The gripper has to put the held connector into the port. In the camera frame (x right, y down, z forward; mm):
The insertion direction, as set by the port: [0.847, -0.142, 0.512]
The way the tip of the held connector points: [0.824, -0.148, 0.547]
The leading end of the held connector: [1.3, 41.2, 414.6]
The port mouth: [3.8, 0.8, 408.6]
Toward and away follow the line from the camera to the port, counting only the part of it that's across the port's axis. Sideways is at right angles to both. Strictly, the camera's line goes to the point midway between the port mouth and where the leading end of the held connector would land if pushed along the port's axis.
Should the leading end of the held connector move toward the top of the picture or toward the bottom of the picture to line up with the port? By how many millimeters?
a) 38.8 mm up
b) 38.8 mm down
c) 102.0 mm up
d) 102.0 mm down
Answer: a

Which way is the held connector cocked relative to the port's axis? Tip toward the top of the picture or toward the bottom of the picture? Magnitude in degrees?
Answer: 1 degree up

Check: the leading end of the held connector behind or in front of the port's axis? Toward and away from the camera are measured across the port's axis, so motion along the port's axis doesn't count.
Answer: Behind

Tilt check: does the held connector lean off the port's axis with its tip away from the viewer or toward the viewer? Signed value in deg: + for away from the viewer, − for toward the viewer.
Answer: 2
